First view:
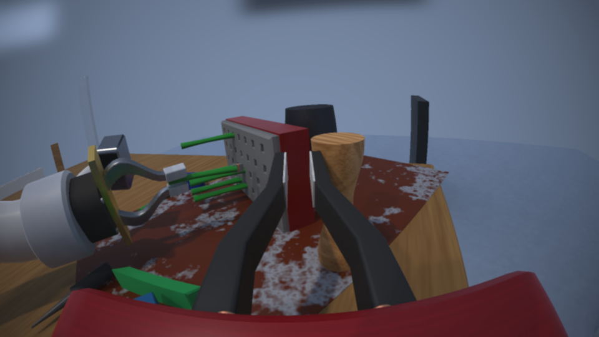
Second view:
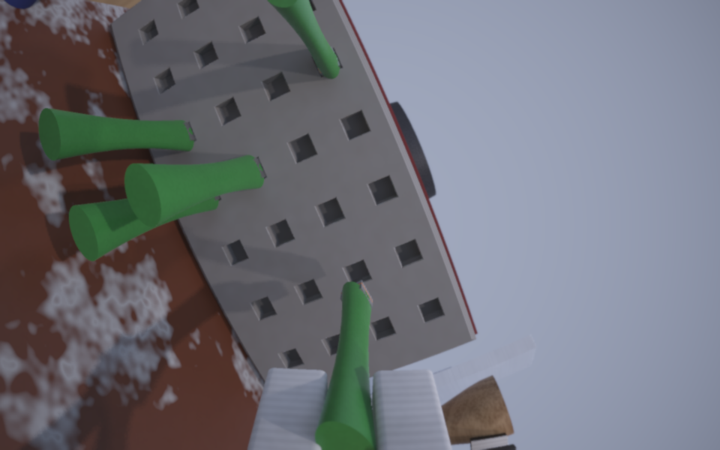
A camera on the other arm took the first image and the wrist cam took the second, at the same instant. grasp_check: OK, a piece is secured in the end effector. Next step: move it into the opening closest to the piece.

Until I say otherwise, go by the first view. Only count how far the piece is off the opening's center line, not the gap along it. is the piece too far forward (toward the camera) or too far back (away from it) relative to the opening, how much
too far forward, 2 mm

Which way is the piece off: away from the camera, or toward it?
toward

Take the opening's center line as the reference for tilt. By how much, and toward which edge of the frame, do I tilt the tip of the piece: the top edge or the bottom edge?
4° toward the top edge
